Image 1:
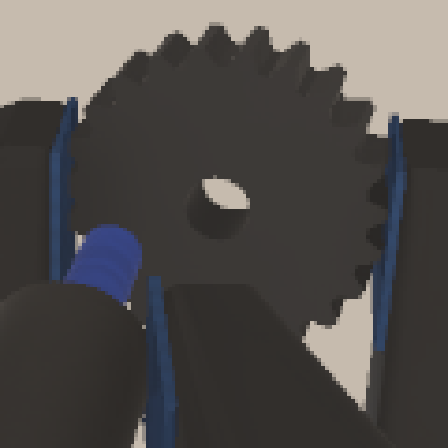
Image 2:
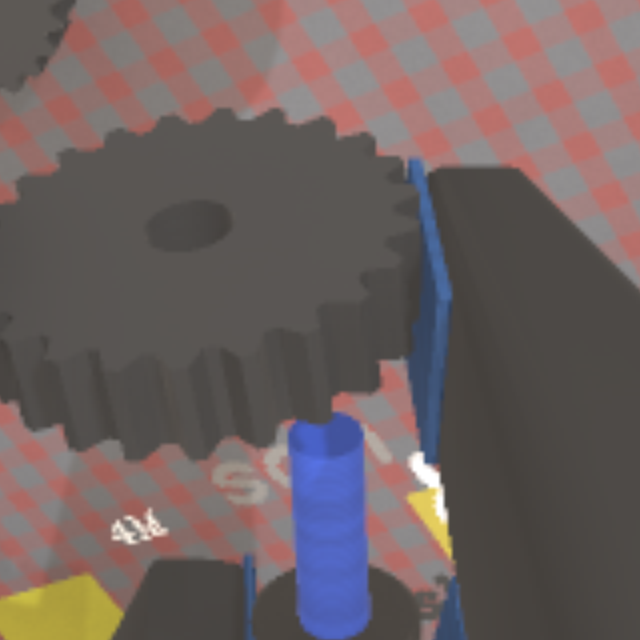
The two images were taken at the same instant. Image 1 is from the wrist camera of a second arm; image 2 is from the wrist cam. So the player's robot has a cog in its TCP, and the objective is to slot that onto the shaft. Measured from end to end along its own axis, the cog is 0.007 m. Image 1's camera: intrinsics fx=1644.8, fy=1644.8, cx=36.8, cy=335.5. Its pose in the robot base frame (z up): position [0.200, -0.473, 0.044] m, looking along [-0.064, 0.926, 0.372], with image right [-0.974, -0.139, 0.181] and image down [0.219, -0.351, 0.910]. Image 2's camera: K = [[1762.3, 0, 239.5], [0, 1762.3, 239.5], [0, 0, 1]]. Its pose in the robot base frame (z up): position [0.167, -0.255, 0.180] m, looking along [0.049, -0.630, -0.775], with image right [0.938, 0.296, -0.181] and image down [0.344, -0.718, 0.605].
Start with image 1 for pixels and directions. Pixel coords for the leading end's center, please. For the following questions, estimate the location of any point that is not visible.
(217, 209)
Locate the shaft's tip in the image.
(111, 253)
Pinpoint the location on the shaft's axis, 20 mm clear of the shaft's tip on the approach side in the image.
(149, 160)
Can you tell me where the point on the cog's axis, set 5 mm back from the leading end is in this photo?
(229, 188)
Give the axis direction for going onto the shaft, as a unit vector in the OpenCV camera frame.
[-0.22, 0.49, -0.84]
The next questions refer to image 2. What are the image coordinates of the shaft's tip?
(325, 434)
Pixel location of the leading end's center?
(205, 312)
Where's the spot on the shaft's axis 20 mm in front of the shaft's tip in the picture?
(313, 190)
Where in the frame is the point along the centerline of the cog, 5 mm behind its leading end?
(193, 251)
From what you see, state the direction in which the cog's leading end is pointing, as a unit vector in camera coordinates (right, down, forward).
[0.15, 0.82, 0.55]
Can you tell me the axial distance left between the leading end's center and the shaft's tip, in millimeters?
11.2 mm
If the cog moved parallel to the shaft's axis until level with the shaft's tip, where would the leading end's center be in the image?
(217, 443)
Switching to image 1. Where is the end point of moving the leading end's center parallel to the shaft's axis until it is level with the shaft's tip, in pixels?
(200, 265)
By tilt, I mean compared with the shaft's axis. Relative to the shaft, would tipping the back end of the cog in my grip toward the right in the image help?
No
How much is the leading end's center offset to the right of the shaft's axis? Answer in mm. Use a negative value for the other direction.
7.4
